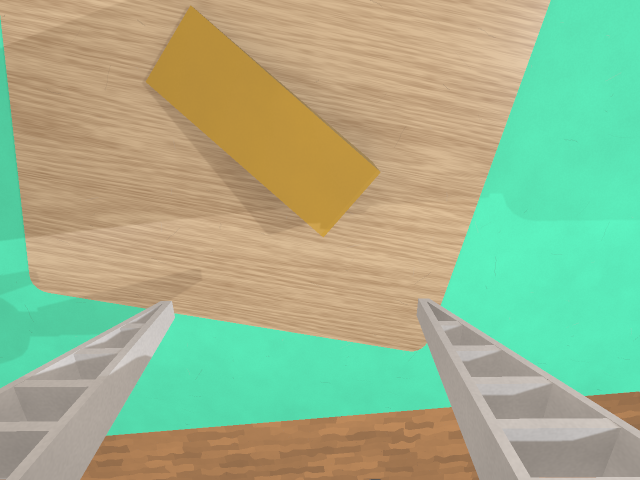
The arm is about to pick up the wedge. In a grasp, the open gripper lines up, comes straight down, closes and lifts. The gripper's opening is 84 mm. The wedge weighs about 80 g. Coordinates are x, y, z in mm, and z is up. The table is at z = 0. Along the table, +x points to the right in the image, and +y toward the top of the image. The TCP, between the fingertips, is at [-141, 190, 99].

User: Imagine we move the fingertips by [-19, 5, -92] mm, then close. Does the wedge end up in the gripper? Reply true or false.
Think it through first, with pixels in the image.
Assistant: Open fingertips: [199, 215] and [345, 213]
Their height above the table: 8 mm
Way in: clear.
The fingers overlap it by 23 mm from their tips.
They only catch its edge, so the first finger pushes it aside.
Answer: false
